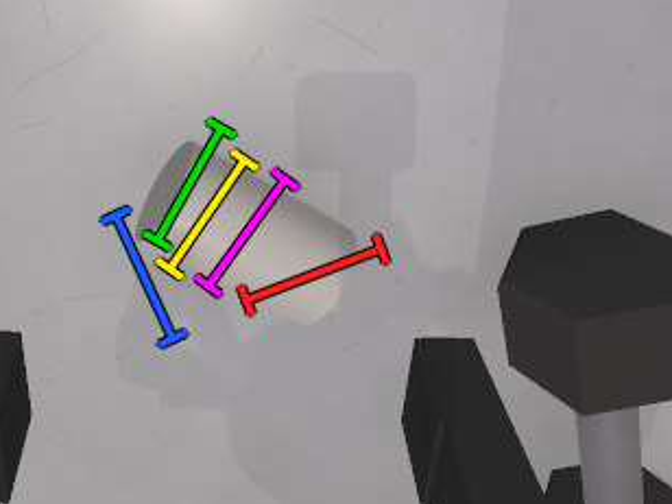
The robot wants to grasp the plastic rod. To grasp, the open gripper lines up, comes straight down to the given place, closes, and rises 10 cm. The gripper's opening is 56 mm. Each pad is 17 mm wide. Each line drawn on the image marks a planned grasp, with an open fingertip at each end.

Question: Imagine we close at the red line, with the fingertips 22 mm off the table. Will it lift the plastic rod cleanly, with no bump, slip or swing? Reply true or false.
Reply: false
